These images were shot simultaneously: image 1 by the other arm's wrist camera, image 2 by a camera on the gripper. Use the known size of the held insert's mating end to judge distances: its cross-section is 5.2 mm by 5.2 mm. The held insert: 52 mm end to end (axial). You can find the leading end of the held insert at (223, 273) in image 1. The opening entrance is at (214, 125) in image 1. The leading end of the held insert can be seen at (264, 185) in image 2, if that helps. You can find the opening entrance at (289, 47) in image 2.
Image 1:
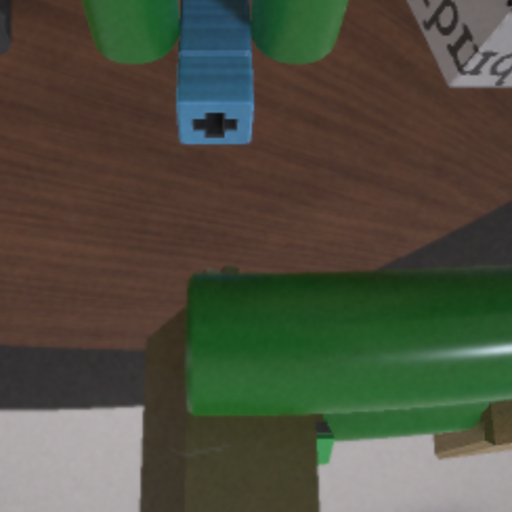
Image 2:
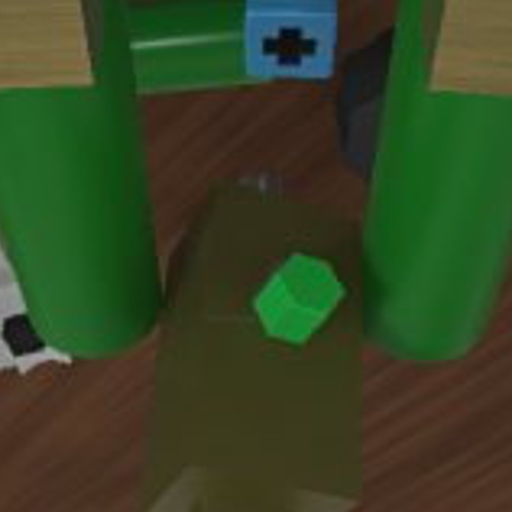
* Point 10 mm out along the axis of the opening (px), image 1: (214, 187)
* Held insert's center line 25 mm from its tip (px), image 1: (224, 481)
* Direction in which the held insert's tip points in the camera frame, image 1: [0.00, -0.83, 0.56]
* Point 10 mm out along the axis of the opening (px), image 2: (289, 104)
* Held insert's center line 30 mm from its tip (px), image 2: (248, 443)
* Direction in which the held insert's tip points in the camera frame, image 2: [0.05, -0.91, 0.41]
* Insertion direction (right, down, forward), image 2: [0.02, -0.91, 0.41]
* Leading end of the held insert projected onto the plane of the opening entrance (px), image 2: (267, 40)
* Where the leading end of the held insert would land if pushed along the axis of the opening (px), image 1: (222, 114)
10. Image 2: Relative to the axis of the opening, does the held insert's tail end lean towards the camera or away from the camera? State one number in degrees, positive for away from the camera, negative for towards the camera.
0
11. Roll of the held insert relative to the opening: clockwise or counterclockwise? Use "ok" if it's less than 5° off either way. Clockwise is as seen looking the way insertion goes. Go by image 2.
Clockwise
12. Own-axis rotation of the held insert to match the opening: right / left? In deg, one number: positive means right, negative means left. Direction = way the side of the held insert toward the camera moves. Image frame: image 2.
-23
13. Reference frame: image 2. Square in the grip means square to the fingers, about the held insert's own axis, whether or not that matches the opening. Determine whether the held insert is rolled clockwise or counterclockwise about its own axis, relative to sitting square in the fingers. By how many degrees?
Clockwise, 23°
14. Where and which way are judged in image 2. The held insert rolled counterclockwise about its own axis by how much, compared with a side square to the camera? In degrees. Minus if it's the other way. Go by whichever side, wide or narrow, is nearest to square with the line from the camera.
-21
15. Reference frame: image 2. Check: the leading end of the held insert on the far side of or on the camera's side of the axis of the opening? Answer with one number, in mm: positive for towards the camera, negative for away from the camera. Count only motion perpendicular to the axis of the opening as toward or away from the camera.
+1.1
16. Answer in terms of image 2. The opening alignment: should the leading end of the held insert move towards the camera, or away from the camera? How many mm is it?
Away, 1.1 mm
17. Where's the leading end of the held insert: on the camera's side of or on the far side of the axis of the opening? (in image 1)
Camera's side
